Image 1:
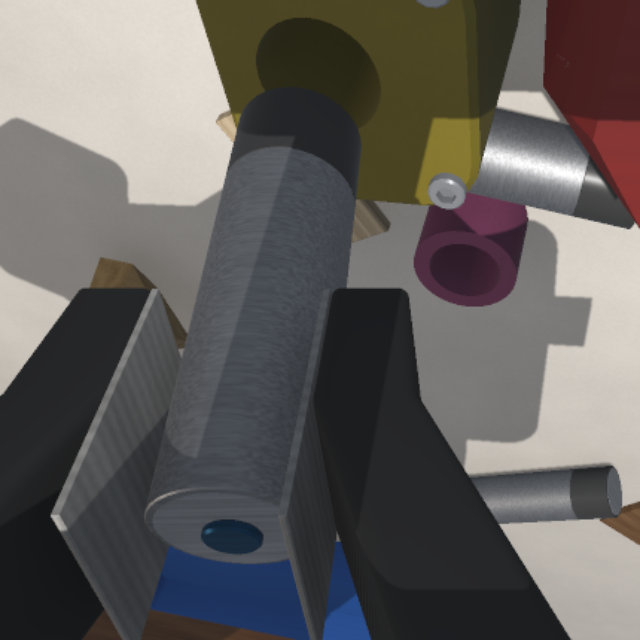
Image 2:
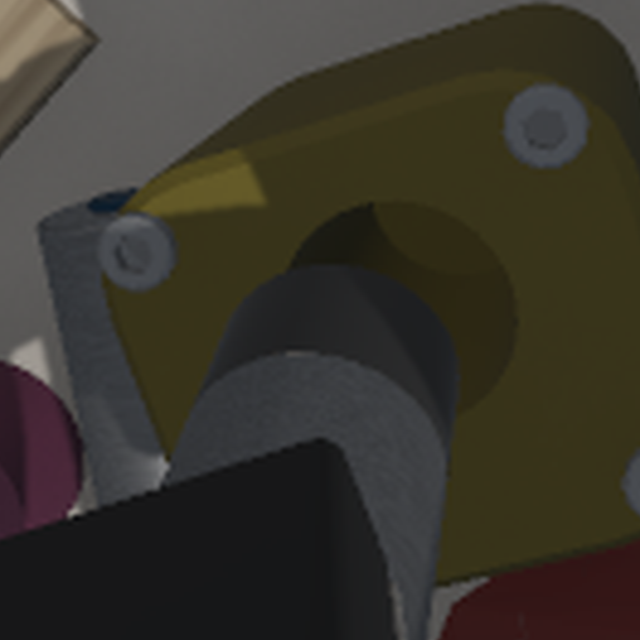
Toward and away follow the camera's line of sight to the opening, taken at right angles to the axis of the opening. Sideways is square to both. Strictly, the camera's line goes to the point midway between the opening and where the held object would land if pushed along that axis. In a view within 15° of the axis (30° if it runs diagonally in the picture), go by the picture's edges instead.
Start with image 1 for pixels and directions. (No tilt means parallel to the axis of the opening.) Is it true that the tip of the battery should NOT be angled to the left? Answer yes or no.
yes
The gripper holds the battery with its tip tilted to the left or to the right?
The tip is tilted to the left.
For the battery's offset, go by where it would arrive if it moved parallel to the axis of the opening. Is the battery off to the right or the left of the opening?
It's off to the right.
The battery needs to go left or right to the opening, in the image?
Left
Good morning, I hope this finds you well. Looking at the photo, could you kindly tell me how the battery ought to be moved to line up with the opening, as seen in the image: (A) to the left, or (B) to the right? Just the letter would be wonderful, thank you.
A
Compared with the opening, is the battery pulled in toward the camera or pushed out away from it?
Pushed out
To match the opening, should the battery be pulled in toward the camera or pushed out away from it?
Pulled in
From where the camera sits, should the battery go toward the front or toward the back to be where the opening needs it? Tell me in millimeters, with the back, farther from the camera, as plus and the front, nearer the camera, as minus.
-2.6 mm
